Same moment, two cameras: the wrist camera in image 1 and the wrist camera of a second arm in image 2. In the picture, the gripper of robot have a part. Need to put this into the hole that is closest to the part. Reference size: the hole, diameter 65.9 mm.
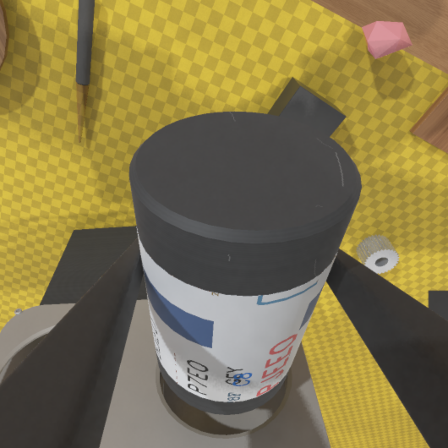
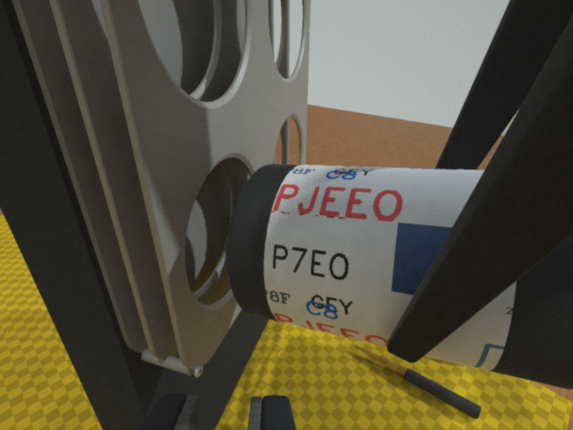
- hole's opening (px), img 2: (230, 231)
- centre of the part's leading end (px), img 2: (265, 238)
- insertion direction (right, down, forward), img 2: [-0.95, -0.15, 0.27]
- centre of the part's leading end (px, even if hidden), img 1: (222, 348)
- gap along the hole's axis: 17 mm
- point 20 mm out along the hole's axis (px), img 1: (221, 344)

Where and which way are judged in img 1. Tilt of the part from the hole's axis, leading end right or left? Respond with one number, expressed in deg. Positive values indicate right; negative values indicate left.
-5

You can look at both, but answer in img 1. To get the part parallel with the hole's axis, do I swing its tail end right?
no
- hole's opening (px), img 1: (222, 367)
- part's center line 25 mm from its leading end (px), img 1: (225, 319)
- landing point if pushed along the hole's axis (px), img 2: (229, 232)
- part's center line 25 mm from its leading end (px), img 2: (320, 245)
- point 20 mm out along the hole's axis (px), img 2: (272, 239)
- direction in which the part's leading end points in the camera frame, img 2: [-0.92, -0.09, 0.38]
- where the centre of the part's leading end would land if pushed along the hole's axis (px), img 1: (223, 367)

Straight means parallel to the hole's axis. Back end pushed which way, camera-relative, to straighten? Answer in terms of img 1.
Away from the camera.

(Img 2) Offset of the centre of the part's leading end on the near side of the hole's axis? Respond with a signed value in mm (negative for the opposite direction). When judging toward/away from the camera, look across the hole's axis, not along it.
0

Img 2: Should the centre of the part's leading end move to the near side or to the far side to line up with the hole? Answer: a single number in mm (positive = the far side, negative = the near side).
0
